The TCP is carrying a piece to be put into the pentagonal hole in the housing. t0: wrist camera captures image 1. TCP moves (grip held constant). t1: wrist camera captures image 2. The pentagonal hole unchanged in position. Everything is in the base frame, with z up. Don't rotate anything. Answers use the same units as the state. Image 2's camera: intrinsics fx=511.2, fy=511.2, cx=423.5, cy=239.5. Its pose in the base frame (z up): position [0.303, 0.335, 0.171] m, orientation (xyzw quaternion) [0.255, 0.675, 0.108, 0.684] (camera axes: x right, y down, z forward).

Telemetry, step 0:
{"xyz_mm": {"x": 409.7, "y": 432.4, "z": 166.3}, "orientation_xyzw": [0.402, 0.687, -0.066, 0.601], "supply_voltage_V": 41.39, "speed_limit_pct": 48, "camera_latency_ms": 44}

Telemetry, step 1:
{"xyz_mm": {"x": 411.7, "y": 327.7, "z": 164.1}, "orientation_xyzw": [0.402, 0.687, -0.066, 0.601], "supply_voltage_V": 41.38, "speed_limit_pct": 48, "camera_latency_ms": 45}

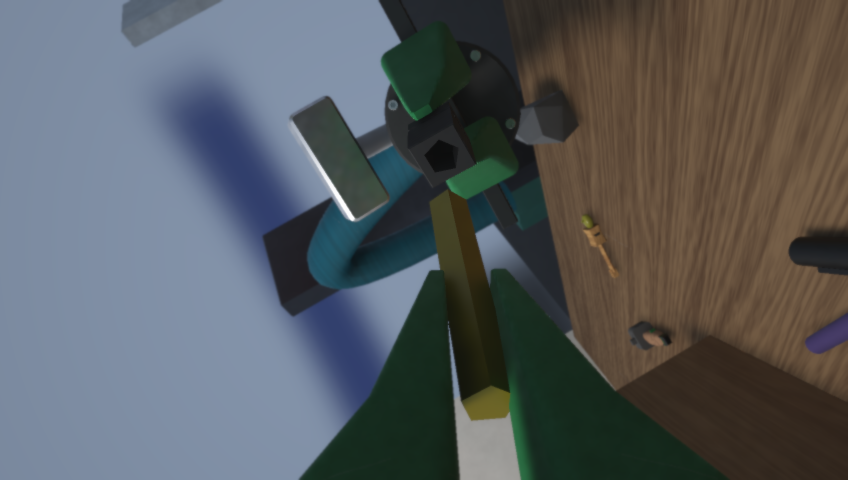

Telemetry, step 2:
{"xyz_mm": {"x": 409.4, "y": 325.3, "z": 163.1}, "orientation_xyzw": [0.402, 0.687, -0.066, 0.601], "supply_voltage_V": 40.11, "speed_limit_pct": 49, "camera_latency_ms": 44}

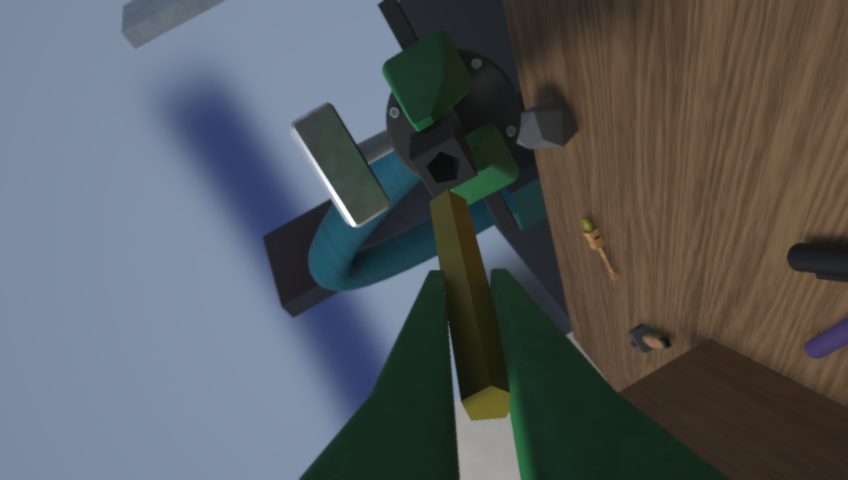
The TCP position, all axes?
{"x": 409.4, "y": 325.3, "z": 163.1}
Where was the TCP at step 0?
{"x": 409.7, "y": 432.4, "z": 166.3}
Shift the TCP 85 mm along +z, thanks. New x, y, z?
{"x": 409.4, "y": 325.3, "z": 248.1}
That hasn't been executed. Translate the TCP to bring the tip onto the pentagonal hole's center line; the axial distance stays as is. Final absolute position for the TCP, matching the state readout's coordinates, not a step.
{"x": 407.3, "y": 323.3, "z": 161.9}
